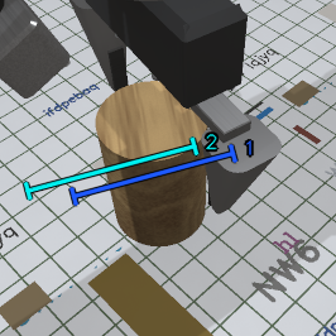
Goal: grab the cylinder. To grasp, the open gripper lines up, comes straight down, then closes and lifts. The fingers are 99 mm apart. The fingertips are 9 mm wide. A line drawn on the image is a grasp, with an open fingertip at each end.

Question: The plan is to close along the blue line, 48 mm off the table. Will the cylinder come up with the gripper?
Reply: Yes
